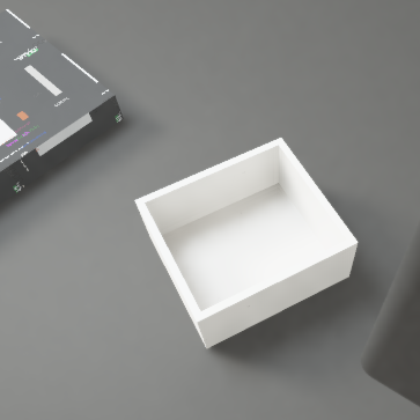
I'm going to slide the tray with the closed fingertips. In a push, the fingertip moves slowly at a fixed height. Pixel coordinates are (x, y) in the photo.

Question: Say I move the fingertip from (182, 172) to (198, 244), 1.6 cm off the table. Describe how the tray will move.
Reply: It slides, and turns counterclockwise by about 30° (seen from above).

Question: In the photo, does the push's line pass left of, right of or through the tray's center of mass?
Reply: Left of it

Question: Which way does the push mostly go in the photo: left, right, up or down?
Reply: down
